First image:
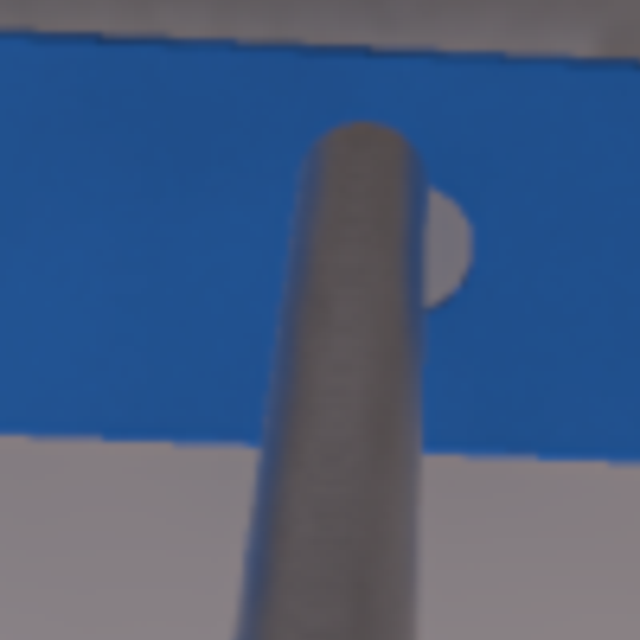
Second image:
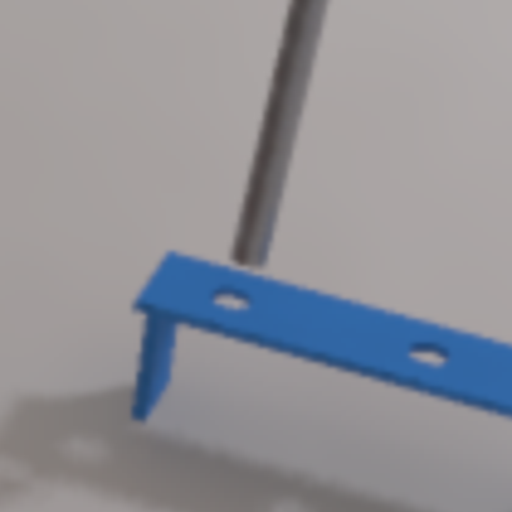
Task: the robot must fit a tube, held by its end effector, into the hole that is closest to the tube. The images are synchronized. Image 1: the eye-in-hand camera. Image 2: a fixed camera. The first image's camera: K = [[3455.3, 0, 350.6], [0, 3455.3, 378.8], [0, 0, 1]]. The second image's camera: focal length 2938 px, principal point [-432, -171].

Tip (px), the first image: [362, 184]
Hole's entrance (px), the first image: [406, 250]
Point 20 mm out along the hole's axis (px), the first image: [420, 303]
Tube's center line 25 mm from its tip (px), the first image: [350, 332]
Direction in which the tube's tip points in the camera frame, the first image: [0.03, -0.35, 0.94]
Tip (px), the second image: [248, 260]
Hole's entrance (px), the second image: [231, 297]
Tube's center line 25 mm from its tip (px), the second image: [275, 147]
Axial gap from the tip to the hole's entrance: 1.3 cm
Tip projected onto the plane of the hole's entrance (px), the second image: [239, 313]
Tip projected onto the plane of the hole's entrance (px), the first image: [357, 158]
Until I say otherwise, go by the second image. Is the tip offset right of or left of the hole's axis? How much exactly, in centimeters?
0.2 cm right
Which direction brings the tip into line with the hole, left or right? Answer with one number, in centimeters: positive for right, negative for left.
-0.2
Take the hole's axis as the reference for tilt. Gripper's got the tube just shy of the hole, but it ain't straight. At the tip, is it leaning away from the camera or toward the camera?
Toward
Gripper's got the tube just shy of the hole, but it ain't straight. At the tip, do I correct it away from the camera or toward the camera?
Away
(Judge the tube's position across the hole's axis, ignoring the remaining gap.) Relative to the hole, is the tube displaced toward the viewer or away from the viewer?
Toward the viewer
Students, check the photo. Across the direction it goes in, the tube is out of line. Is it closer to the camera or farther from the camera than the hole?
Closer
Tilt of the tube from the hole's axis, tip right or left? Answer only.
Left
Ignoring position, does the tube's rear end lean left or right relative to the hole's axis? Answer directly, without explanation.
Right
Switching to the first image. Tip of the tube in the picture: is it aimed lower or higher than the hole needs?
higher
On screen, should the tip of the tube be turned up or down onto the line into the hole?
down
